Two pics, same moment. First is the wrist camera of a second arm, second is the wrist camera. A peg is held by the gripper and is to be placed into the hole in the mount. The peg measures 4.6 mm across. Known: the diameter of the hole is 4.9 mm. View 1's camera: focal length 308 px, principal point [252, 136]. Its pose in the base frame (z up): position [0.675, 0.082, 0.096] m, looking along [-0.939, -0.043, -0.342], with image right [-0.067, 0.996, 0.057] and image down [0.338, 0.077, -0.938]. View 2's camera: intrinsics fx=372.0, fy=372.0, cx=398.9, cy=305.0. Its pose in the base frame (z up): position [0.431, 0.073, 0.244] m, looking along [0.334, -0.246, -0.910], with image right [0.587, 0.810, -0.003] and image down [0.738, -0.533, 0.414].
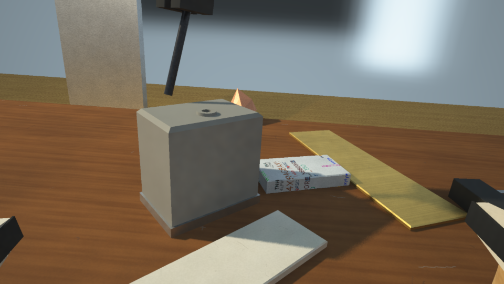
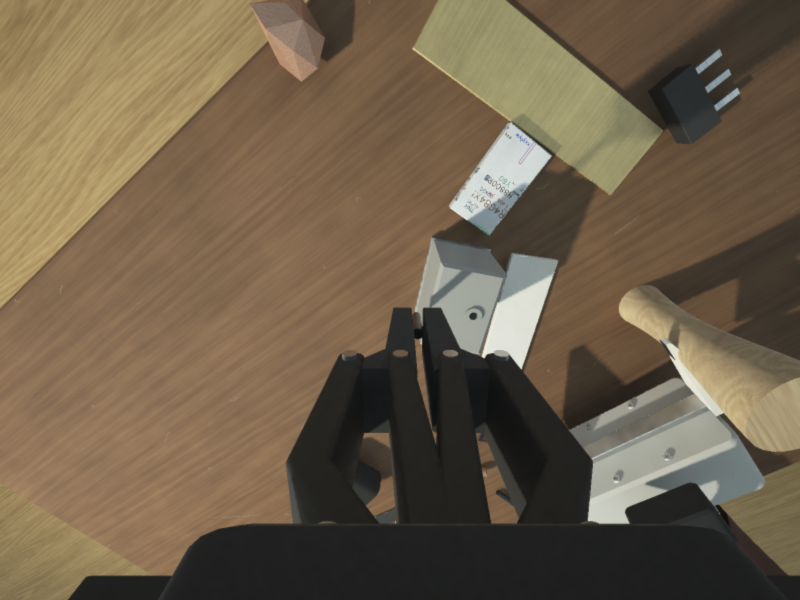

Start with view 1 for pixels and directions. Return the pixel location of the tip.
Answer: [168, 94]

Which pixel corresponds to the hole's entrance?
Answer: [206, 110]

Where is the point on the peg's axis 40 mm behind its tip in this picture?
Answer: [184, 22]

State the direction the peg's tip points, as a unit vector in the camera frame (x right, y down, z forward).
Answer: [-0.24, 0.97, 0.06]

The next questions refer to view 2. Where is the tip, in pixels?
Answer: [416, 315]

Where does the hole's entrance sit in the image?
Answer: [473, 316]

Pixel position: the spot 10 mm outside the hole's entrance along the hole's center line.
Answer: [476, 324]

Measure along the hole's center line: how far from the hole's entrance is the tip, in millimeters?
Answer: 1.7 mm

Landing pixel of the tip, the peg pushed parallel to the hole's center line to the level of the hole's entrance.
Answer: [416, 314]

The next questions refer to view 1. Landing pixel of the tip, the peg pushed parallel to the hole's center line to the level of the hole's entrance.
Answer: [168, 98]

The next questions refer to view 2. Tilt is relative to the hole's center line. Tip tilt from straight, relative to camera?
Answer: 19° away from the camera.

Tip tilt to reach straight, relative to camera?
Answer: 19° toward the camera.

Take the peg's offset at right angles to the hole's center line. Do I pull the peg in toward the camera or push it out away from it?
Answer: Push it out away from the camera, 9.5 mm.

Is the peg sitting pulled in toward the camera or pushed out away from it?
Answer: Pulled in toward the camera, 9.5 mm.

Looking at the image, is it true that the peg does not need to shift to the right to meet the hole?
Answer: No

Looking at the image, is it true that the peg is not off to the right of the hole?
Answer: Yes

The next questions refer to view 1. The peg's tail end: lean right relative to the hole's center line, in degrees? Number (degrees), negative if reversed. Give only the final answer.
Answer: 14

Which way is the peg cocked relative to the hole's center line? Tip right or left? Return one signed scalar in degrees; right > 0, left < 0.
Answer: -14
